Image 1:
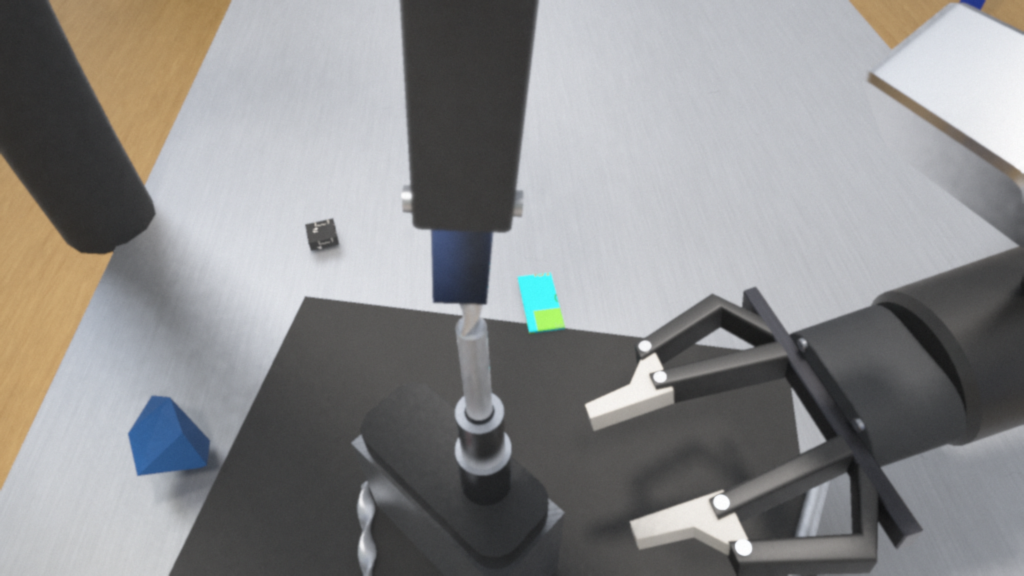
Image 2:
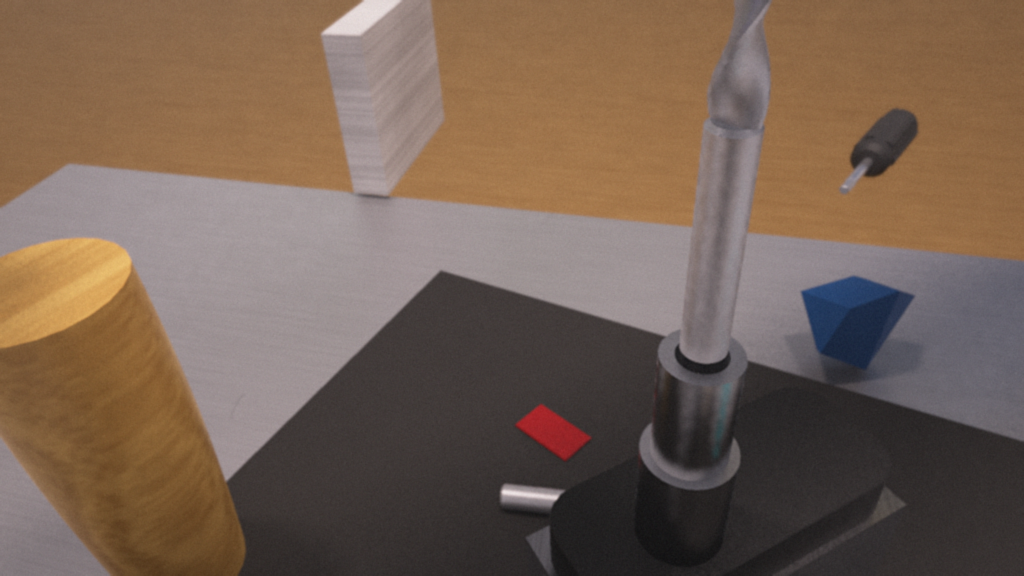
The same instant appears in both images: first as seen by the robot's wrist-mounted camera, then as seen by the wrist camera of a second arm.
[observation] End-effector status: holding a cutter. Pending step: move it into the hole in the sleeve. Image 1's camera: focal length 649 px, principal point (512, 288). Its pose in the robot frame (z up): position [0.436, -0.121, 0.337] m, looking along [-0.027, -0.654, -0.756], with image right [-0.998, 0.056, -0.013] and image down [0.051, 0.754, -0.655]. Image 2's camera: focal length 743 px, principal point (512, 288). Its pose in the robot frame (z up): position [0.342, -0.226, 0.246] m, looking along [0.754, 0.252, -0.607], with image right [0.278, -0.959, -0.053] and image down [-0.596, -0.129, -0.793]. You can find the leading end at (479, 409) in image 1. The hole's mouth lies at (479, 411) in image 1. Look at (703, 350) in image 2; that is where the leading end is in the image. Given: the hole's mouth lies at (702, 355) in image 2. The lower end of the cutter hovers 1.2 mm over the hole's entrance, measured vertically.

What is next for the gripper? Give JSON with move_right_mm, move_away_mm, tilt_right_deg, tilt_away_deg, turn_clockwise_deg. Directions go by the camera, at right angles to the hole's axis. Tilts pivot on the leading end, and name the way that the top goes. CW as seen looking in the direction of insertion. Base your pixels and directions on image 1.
{"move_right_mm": 0.0, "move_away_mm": 0.0, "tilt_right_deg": 0, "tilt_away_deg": 0, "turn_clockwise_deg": 0}
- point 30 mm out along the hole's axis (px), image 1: (474, 357)
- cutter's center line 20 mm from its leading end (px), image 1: (475, 374)
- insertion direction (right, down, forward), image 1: [0.01, 0.65, 0.76]
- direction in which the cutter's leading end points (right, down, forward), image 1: [0.01, 0.65, 0.76]
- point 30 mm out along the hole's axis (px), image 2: (722, 210)
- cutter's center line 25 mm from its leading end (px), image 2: (719, 231)
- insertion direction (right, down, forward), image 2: [0.05, 0.79, 0.61]
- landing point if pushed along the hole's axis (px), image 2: (702, 355)
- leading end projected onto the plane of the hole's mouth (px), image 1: (479, 411)

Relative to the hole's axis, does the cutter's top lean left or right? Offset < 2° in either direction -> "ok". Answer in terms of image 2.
ok

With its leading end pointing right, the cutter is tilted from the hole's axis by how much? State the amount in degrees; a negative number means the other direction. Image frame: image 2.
0
